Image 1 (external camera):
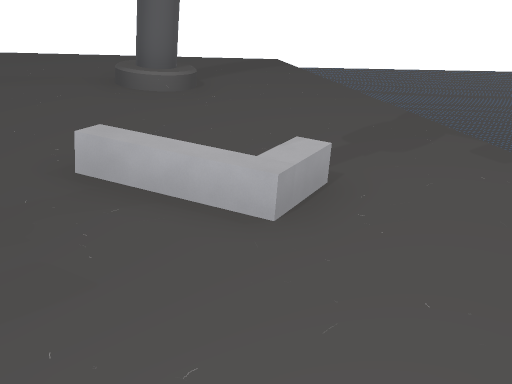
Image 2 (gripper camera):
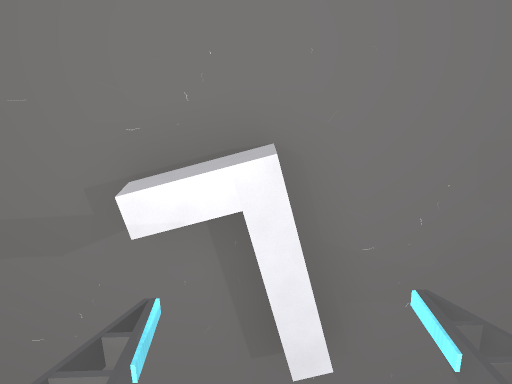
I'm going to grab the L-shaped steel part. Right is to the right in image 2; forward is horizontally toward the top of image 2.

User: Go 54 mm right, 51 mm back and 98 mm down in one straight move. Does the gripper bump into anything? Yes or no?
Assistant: Yes
